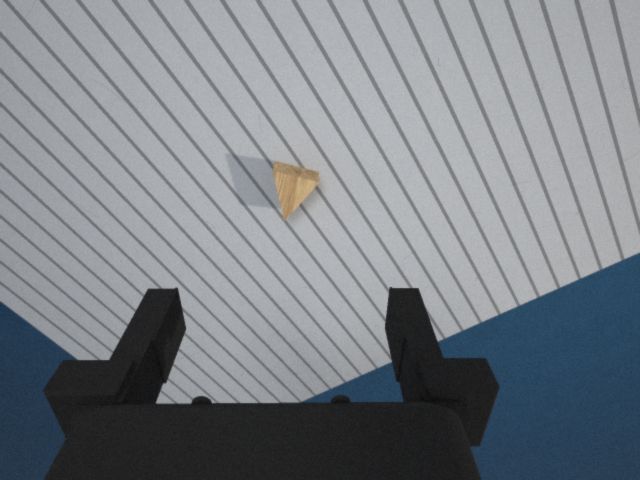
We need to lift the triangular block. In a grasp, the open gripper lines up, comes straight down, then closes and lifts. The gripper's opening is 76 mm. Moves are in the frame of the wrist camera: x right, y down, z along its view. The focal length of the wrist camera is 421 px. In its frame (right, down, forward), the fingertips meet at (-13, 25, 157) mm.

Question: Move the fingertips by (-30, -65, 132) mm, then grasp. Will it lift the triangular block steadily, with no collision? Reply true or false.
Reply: false

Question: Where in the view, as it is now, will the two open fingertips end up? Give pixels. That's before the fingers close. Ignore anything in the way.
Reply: (202, 181) and (313, 181)

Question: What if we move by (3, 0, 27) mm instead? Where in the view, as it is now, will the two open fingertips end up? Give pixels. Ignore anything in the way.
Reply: (210, 298) and (384, 297)

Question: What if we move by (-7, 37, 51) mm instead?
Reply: (201, 367) and (355, 366)

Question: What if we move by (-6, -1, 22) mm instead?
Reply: (186, 297) and (365, 296)

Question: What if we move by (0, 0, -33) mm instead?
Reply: (146, 326) and (404, 325)
